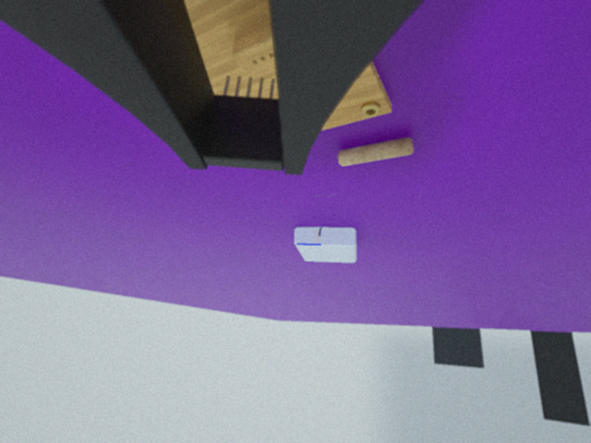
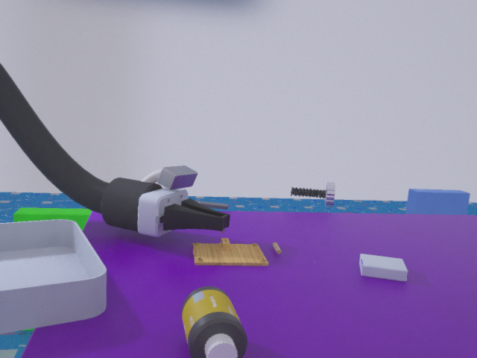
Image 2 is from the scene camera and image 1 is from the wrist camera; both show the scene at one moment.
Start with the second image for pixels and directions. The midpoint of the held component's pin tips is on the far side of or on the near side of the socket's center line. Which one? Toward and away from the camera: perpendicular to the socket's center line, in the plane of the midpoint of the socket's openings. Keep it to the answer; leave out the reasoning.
near side
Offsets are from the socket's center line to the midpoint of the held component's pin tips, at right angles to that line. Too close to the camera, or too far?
Too close.
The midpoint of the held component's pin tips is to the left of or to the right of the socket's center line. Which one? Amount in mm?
left, 3.8 mm
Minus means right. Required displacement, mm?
-3.8 mm
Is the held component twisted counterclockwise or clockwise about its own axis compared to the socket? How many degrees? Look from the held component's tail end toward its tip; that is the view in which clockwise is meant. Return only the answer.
clockwise, 30°
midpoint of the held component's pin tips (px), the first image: (256, 78)
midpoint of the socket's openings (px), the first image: (275, 54)
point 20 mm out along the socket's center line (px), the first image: (267, 123)
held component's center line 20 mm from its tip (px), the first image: (244, 156)
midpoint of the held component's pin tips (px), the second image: (223, 232)
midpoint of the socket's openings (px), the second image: (225, 240)
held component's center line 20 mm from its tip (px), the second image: (224, 217)
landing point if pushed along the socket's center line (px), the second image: (222, 240)
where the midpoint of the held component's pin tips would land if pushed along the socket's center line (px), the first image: (261, 43)
